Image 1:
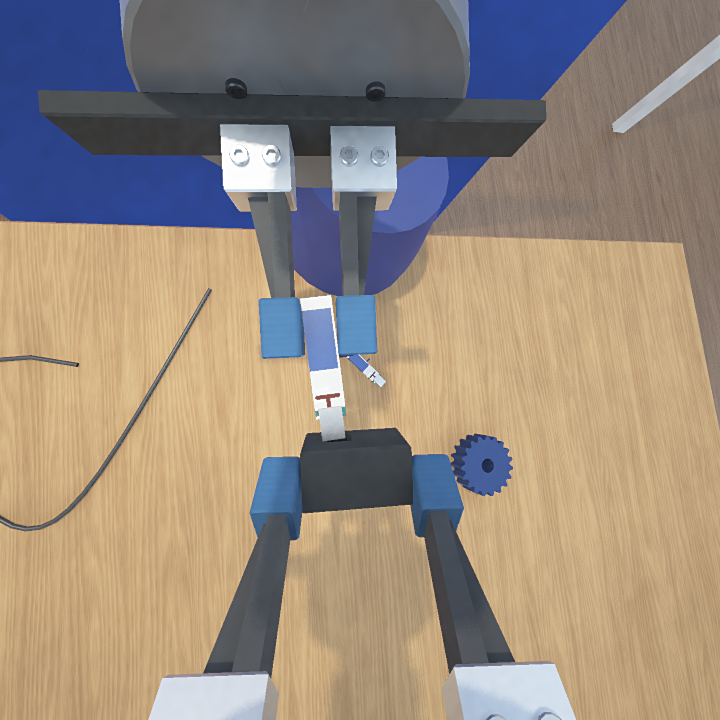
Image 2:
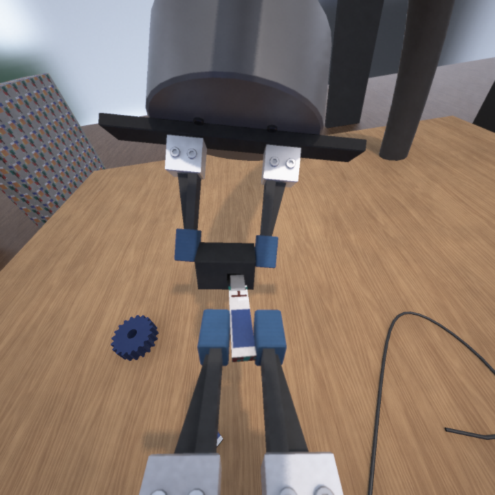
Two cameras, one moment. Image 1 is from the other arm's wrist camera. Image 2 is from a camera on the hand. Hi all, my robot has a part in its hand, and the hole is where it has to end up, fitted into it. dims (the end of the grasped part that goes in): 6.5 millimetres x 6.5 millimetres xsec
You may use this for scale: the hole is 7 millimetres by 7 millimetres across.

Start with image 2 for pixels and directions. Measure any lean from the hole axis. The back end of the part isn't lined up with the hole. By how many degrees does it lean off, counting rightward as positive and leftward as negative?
+5°
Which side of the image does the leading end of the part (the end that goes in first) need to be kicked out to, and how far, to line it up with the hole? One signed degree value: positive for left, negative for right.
-5°
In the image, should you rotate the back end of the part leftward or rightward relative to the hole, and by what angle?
Leftward, 5°
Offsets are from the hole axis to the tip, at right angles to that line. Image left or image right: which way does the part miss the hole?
Image right
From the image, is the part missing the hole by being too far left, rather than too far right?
No
